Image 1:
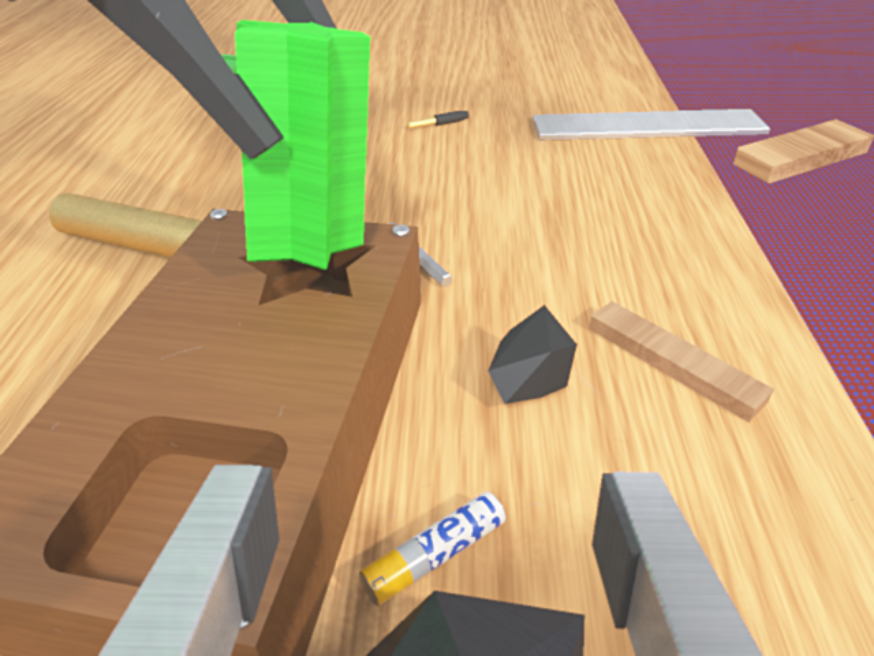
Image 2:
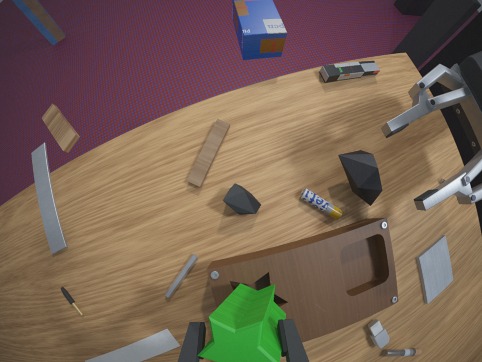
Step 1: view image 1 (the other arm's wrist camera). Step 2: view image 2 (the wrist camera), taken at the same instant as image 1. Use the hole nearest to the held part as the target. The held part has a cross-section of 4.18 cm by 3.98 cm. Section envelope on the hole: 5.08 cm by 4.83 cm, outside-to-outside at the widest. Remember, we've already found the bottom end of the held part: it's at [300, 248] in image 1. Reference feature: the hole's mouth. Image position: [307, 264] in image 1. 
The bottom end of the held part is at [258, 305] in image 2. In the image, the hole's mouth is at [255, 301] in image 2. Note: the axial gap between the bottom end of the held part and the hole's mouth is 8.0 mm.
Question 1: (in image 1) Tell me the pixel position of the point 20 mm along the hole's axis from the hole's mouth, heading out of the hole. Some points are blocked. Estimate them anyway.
[298, 215]
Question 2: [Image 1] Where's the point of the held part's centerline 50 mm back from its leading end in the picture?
[298, 98]
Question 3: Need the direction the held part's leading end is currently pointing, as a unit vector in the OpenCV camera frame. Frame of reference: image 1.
[-0.09, 0.87, 0.48]
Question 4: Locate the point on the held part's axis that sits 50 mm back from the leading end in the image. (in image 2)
[244, 333]
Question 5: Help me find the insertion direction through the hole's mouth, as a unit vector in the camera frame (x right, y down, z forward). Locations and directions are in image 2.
[-0.01, 0.17, 0.99]
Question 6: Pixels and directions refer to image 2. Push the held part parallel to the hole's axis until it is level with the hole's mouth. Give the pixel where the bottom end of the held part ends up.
[257, 301]
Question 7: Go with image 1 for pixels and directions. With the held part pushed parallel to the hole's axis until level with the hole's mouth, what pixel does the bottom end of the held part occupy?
[303, 266]
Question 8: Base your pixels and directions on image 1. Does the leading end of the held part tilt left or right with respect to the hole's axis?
left
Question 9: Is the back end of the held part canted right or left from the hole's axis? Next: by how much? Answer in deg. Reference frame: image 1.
right, 9°
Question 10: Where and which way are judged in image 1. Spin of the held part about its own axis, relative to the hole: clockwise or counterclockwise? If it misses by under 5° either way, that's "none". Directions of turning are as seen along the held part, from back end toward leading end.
clockwise
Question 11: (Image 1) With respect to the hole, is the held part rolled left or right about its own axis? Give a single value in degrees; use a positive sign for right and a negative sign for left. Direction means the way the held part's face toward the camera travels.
-12
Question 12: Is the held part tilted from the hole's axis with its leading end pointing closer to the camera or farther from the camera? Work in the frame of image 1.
closer
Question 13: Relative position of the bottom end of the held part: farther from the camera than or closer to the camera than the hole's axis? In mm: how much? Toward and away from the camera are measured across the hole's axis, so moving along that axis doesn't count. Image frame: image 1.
closer, 1.1 mm
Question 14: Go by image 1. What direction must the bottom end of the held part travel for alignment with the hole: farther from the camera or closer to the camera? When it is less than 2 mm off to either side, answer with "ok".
ok
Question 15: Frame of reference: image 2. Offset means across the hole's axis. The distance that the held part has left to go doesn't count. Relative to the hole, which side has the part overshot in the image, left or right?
Right
